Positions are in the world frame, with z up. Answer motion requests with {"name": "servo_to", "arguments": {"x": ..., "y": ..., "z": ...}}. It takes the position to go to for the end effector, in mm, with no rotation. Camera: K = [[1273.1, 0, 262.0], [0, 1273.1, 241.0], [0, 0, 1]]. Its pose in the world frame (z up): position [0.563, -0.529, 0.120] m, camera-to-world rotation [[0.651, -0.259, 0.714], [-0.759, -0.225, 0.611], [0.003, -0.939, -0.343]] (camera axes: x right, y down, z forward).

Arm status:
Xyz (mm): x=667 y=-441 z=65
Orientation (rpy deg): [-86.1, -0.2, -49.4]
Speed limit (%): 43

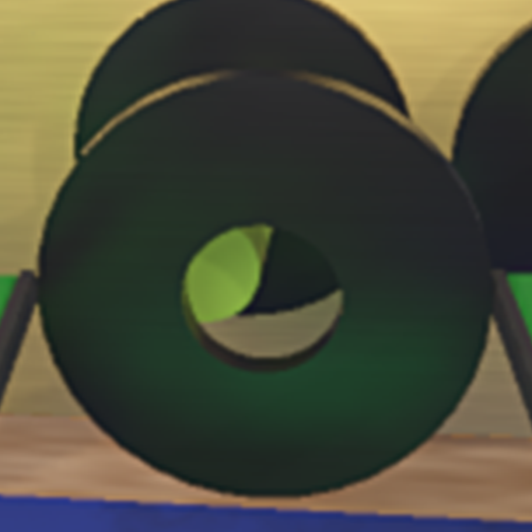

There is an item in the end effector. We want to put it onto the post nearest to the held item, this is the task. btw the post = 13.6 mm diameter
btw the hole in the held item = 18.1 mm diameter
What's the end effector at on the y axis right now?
-441 mm
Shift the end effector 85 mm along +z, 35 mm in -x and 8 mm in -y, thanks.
{"name": "servo_to", "arguments": {"x": 632, "y": -449, "z": 150}}
